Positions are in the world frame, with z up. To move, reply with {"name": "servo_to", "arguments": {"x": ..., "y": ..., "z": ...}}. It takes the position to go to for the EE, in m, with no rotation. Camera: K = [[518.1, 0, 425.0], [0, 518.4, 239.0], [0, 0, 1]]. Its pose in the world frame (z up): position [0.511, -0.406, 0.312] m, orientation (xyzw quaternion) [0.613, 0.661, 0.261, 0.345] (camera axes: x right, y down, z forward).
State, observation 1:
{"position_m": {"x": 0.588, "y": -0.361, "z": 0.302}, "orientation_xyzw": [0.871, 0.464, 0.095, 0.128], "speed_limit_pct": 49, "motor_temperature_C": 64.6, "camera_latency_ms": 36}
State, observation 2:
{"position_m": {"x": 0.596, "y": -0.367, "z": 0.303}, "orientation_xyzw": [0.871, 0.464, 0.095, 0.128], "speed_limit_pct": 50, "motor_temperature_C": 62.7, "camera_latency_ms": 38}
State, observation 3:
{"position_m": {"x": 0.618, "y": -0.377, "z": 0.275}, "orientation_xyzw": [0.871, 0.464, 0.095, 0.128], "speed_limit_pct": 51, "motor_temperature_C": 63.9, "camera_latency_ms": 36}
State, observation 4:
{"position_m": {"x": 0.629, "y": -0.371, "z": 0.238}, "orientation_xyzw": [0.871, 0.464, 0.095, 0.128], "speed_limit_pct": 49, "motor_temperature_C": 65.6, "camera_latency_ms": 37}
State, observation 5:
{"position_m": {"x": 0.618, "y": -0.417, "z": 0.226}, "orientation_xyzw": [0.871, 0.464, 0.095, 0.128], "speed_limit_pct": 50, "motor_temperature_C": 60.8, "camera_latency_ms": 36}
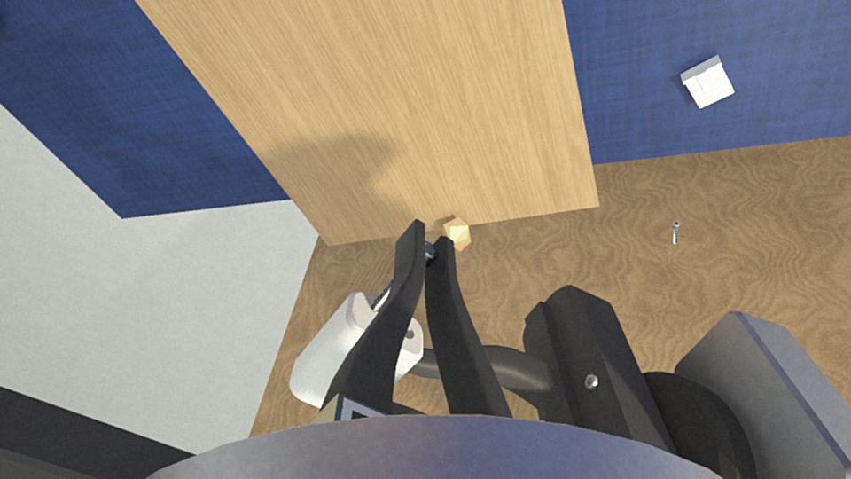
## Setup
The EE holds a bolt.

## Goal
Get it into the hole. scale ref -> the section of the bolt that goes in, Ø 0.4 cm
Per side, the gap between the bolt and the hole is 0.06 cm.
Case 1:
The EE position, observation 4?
{"x": 0.629, "y": -0.371, "z": 0.238}

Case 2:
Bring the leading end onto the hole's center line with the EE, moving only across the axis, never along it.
{"name": "servo_to", "arguments": {"x": 0.623, "y": -0.408, "z": 0.229}}
